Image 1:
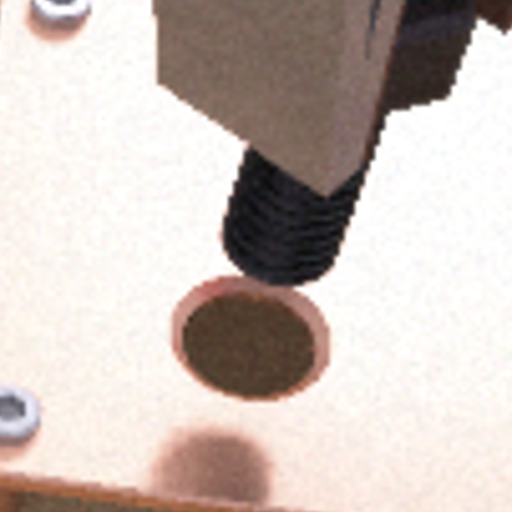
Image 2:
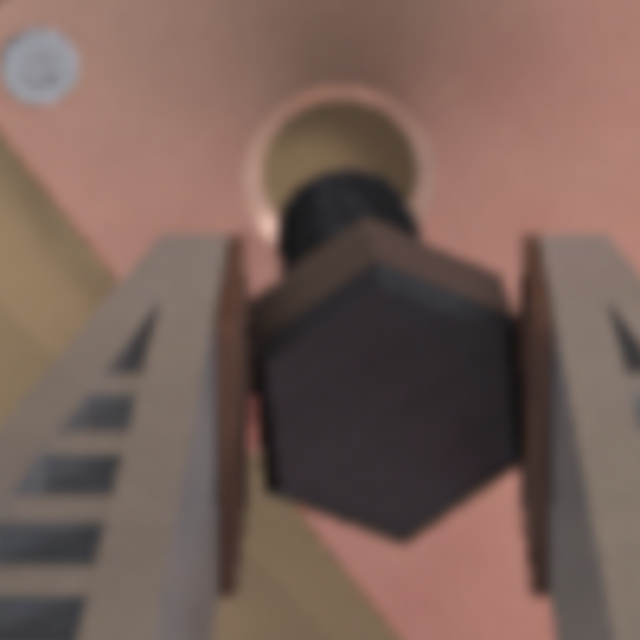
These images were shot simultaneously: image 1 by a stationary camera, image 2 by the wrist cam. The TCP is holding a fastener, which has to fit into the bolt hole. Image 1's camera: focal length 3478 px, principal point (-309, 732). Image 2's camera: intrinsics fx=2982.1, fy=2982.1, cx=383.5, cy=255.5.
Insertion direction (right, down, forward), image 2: [-0.04, -0.31, 0.95]
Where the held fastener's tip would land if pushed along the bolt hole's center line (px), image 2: (340, 181)
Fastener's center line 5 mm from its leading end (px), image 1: (292, 202)
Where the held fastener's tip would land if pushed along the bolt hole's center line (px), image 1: (253, 338)
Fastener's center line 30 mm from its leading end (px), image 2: (389, 403)
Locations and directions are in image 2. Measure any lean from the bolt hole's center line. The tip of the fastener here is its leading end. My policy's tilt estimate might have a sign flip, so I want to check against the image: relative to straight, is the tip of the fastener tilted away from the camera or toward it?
The tip is tilted toward the camera.
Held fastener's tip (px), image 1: (278, 244)
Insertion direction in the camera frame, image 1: [-0.03, 0.53, 0.85]
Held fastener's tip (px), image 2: (346, 234)
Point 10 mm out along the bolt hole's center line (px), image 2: (344, 220)
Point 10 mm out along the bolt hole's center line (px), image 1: (271, 259)
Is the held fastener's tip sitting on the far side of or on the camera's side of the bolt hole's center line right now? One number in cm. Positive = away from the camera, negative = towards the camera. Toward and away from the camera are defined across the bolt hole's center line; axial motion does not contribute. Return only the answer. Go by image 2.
0.0
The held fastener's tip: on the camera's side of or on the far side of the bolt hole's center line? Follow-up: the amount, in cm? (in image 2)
0.0 cm
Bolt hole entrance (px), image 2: (340, 178)
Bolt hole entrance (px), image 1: (250, 337)
